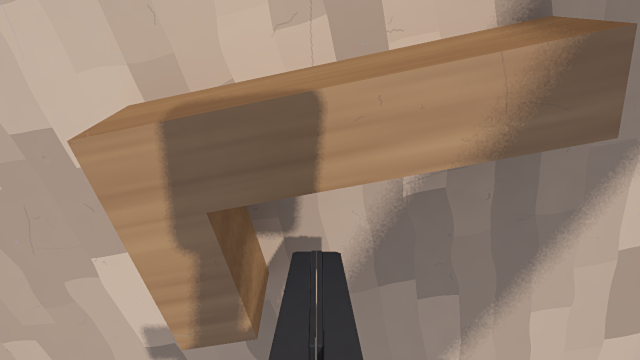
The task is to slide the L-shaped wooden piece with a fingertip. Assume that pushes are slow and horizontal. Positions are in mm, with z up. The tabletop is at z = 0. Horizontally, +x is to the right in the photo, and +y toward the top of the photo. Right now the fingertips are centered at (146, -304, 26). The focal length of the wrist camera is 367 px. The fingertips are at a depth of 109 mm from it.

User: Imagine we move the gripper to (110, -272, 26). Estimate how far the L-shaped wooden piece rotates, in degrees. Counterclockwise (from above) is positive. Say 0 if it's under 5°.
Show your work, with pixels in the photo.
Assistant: The push goes from (316, 257) to (176, 159).
In the photo, it goes mostly left.
The center of mass is at (297, 161). Projected to the push's height, it's at (296, 177).
The push's line passes below the center of mass.
Pushing left, below the center of mass, turns it clockwise.
Answer: -14
